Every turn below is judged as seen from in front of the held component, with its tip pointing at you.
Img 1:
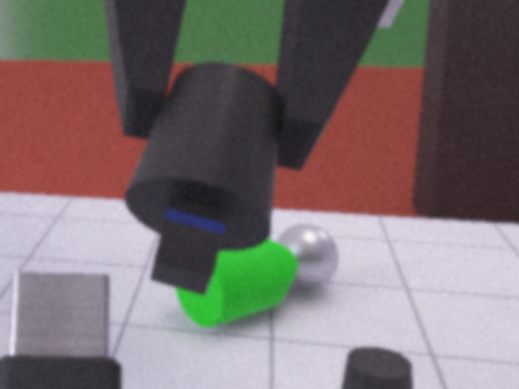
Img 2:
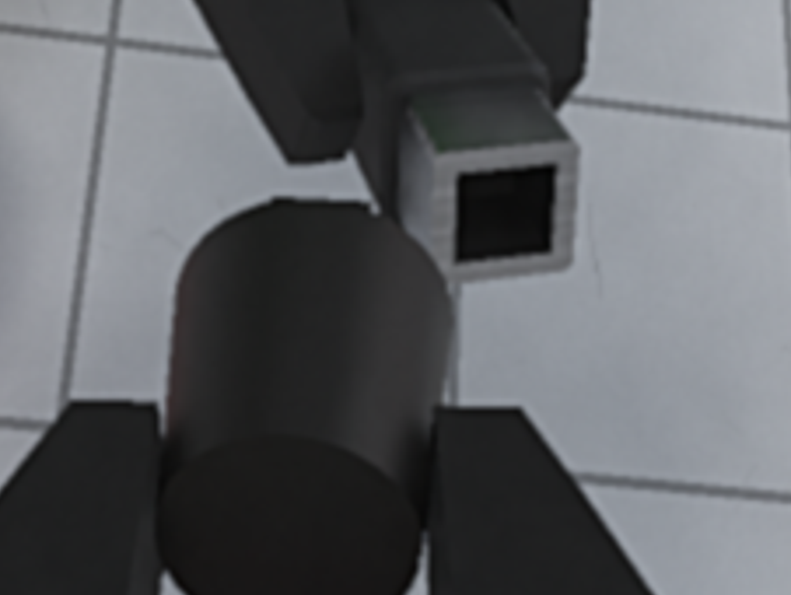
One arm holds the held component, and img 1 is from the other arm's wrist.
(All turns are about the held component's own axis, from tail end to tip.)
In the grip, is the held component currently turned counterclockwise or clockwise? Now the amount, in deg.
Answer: 0°
